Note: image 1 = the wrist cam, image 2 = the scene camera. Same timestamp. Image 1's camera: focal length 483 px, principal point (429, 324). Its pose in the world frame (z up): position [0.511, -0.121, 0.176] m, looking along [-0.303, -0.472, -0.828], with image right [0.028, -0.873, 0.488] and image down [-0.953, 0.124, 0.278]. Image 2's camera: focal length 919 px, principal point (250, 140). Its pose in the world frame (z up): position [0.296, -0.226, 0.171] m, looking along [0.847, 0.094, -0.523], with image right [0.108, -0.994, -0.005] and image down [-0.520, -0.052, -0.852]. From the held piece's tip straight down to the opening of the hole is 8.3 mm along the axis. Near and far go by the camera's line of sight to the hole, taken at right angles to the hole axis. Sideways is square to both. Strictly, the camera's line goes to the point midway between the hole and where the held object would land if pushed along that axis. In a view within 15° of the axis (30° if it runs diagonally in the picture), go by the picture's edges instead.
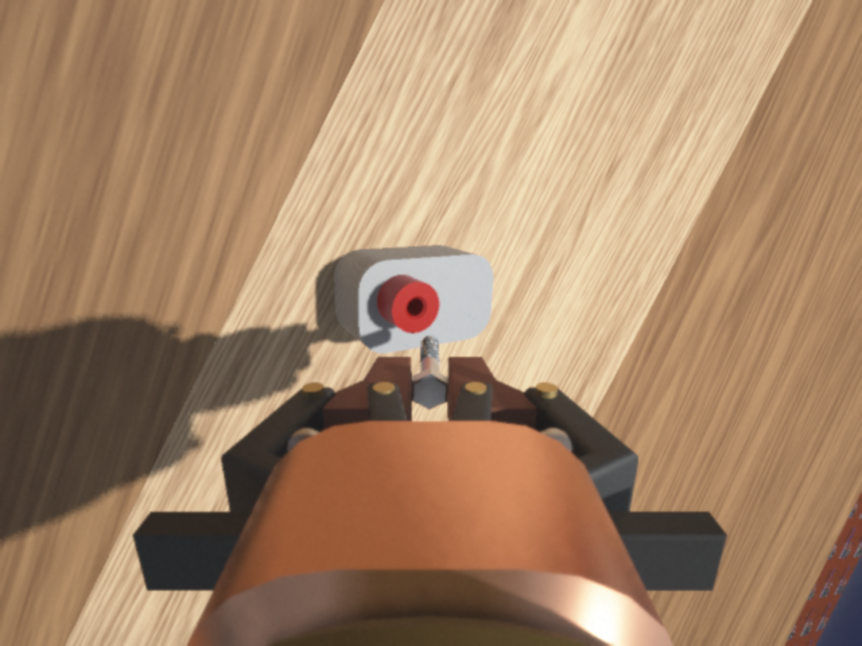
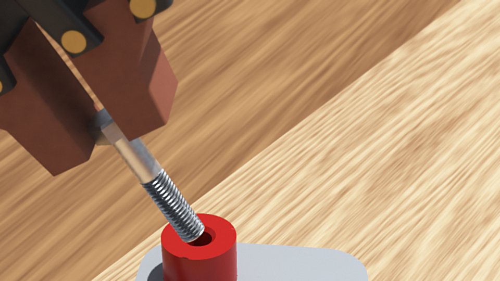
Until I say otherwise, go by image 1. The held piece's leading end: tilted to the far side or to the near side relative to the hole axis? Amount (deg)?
far side, 24°
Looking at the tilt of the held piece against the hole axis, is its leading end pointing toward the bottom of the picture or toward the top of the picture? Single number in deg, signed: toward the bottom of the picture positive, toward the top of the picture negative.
-17
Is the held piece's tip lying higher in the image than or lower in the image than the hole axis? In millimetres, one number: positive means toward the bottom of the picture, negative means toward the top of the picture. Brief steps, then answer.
Leading end at (429, 343), hole at (416, 307)
Gap along the axis ≈ 8.3 mm
Pushed straight in, it lands at (417, 335)
Its miss has a component of 23.4 px toward the bottom of the picture
Scale that way ≈ 2.95 px/mm
Offset = 23.4 / 2.95 = 7.9 mm
So: 7.9
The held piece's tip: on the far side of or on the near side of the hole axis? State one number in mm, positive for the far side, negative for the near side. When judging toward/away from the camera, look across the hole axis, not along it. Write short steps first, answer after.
Image 1: leading end at (429, 343), hole at (416, 307)
Image 2: leading end at (193, 233), hole at (198, 235)
Let g be the gap along the axis, d the offset away from image 1's camera, and s the offset downward in image 1
s ≈ 7.9 mm
In image 1 it looks 9.3 mm out along the axis: 0.53 g + 0.85 d - 0.04 s = 9.3
In image 2 it looks 0.5 mm out along the axis: 0.79 g - 0.42 d - 0.44 s = 0.5
Solving: g = 8.3 mm, d = 6.1 mm
So: 6.1
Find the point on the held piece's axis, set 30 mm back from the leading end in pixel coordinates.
(429, 384)
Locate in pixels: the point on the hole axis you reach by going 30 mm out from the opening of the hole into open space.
(465, 334)
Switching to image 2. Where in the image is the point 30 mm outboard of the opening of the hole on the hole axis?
(194, 127)
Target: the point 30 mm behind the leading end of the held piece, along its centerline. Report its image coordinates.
(119, 131)
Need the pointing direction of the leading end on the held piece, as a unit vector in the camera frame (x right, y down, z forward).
[0.49, 0.75, 0.44]
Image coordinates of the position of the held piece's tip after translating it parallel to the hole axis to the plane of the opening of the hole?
(195, 262)
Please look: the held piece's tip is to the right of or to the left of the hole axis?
left
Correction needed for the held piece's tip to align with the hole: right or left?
right
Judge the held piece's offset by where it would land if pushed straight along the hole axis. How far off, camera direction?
10.0 mm too close to the camera.
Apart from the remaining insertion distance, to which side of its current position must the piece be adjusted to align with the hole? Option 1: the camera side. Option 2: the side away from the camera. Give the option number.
2
